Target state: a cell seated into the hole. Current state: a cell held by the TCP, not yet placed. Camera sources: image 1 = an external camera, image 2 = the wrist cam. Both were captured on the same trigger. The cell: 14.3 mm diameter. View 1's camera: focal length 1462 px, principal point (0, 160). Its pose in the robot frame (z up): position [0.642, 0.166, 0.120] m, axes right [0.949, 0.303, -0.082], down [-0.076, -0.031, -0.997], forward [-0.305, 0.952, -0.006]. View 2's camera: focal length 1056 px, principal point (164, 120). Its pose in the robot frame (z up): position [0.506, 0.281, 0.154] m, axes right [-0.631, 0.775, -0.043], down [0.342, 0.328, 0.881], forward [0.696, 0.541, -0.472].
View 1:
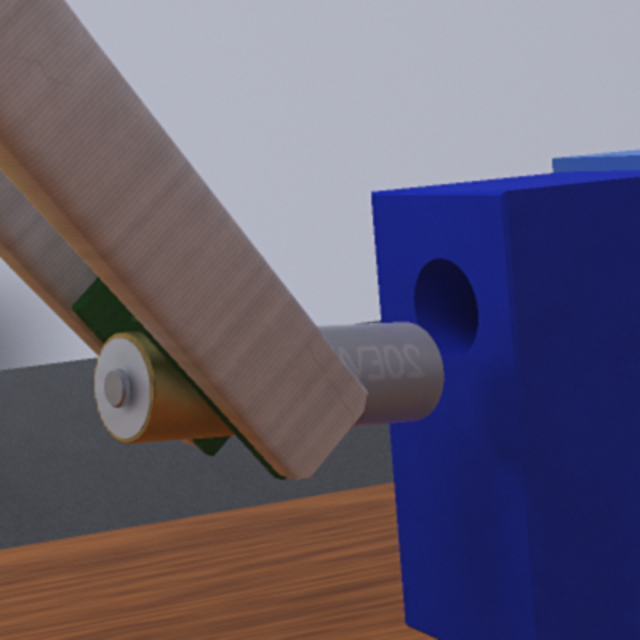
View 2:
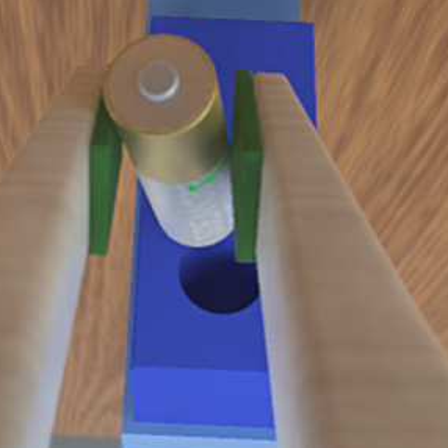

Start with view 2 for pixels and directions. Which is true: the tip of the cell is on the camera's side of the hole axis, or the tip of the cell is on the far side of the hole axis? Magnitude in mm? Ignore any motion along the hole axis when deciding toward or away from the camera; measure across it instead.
far side, 7.2 mm
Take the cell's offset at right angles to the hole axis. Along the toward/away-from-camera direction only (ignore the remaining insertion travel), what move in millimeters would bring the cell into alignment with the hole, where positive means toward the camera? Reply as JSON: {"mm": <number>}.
{"mm": 7.2}
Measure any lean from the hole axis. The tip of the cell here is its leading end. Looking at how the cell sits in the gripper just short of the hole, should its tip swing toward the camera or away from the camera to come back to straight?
Its tip should swing 7° toward the camera.
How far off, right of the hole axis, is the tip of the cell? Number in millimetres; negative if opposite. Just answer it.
-5.4
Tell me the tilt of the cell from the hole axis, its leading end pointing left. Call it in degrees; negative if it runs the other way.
-7
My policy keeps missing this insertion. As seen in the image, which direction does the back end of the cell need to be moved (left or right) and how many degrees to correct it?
Right, 7 degrees
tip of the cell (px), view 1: (409, 371)
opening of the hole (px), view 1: (445, 308)
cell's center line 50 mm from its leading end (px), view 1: (121, 387)
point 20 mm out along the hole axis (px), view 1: (332, 323)
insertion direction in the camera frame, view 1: [0.93, -0.08, 0.36]
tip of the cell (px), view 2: (198, 206)
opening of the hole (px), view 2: (222, 272)
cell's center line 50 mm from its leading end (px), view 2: (159, 83)
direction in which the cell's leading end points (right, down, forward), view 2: [0.13, 0.38, 0.92]
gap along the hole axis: 10.7 mm
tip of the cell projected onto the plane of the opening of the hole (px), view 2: (196, 230)
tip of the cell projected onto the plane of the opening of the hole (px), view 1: (469, 362)
